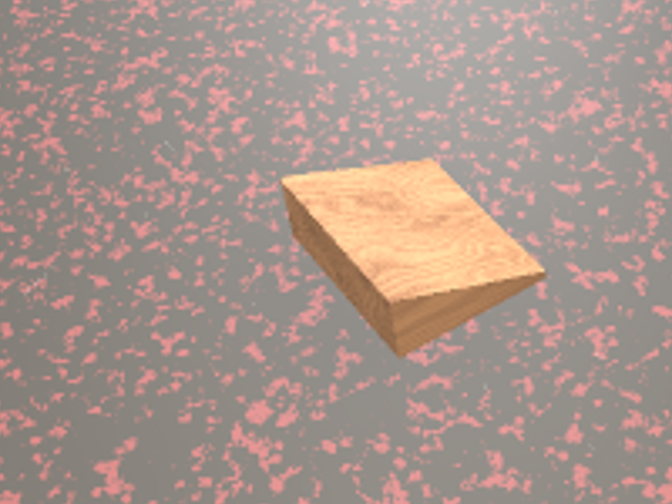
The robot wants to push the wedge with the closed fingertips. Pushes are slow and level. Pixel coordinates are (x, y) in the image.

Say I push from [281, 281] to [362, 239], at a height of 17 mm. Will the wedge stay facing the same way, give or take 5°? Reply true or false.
true
